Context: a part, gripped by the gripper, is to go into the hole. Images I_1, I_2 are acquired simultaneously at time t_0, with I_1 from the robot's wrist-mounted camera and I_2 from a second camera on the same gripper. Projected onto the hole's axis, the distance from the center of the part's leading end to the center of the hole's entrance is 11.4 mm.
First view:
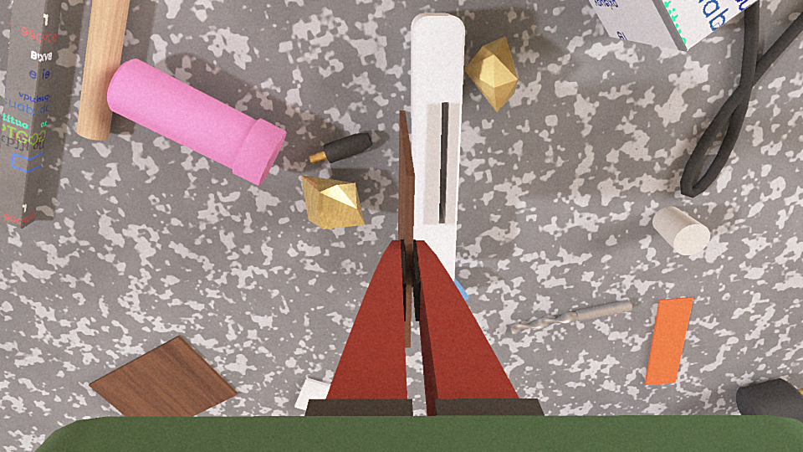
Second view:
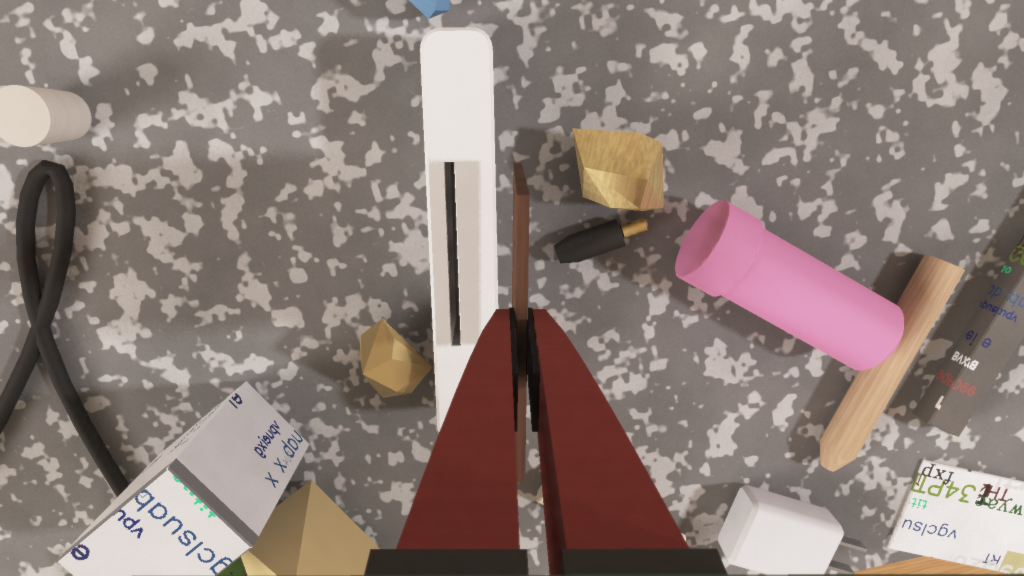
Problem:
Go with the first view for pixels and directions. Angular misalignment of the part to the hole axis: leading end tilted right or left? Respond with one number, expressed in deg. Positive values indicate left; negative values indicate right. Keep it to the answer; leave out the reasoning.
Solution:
1
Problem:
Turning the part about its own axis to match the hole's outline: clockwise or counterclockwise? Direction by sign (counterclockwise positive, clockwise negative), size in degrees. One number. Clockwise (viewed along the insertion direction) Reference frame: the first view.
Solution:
1
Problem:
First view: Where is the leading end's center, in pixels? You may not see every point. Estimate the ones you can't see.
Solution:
[401, 176]
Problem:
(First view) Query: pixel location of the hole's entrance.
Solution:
[443, 166]
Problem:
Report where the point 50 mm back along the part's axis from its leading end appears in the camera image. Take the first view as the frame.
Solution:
[404, 219]
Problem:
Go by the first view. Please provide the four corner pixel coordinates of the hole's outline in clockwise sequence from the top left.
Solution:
[441, 102], [448, 102], [445, 223], [438, 223]
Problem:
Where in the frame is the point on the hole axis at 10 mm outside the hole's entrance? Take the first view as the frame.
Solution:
[445, 173]
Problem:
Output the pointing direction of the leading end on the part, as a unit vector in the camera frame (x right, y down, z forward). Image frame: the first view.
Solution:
[-0.03, -0.44, 0.90]
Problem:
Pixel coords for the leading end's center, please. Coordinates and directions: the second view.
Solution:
[516, 260]
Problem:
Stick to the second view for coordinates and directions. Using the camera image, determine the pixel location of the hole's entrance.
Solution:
[452, 256]
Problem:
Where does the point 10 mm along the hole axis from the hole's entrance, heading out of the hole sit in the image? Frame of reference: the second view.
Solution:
[451, 262]
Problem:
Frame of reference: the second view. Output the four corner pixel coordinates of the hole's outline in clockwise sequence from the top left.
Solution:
[444, 162], [454, 161], [460, 345], [451, 345]
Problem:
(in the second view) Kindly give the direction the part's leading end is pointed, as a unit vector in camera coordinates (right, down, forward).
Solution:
[0.00, -0.24, 0.97]
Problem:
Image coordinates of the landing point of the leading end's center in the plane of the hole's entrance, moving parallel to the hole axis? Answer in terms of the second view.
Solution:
[515, 253]
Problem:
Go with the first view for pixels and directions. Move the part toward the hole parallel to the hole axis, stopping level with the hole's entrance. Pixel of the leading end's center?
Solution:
[401, 168]
